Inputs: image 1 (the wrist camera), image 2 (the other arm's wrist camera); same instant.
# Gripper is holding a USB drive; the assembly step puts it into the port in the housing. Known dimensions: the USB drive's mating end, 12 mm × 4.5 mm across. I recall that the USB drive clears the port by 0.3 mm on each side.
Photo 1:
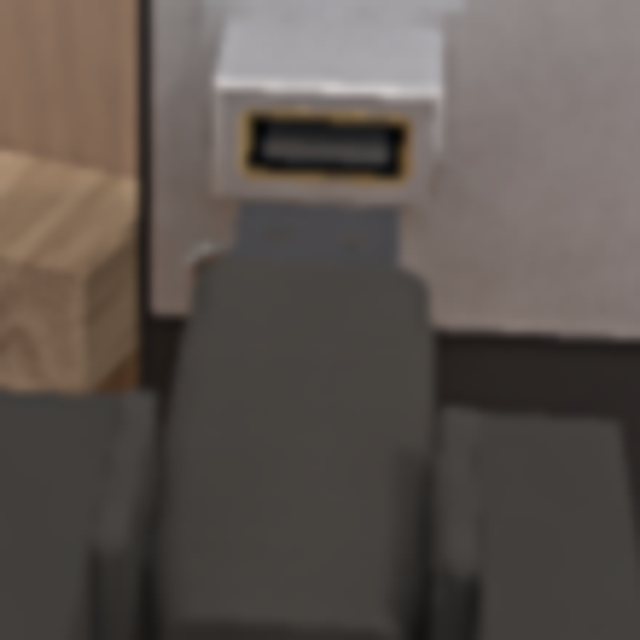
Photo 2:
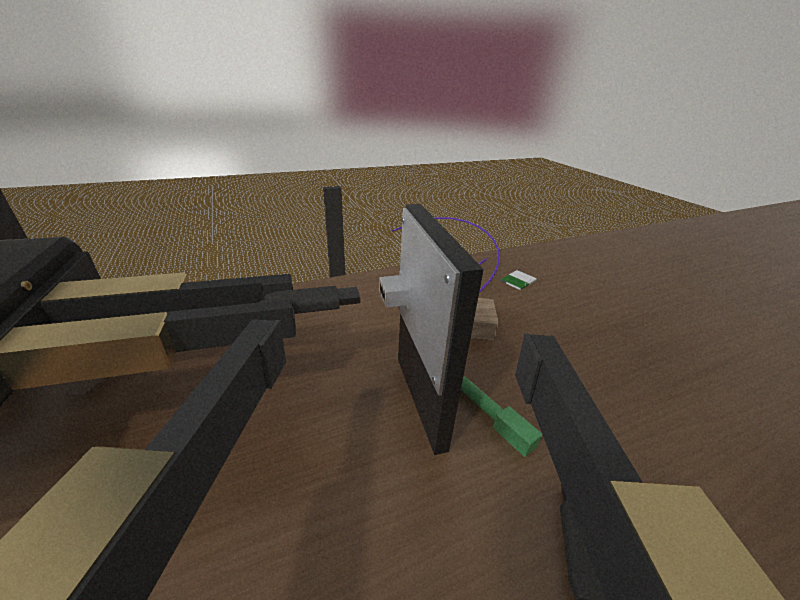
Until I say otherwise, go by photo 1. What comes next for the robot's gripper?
It's lined up and straight, so push it straight in.
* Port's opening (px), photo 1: (325, 146)
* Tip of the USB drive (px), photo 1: (318, 229)
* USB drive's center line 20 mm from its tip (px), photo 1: (306, 368)
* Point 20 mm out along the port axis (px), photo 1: (315, 265)
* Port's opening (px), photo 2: (382, 292)
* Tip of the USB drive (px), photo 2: (358, 294)
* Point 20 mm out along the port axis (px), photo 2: (348, 295)
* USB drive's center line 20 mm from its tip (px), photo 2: (323, 298)
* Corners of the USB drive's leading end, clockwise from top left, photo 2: (356, 286), (360, 296), (360, 303), (357, 292)
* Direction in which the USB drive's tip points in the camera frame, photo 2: [0.96, -0.11, 0.24]
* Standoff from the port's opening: 14.1 mm
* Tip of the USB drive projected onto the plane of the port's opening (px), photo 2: (382, 292)
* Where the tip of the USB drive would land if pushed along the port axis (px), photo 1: (325, 148)
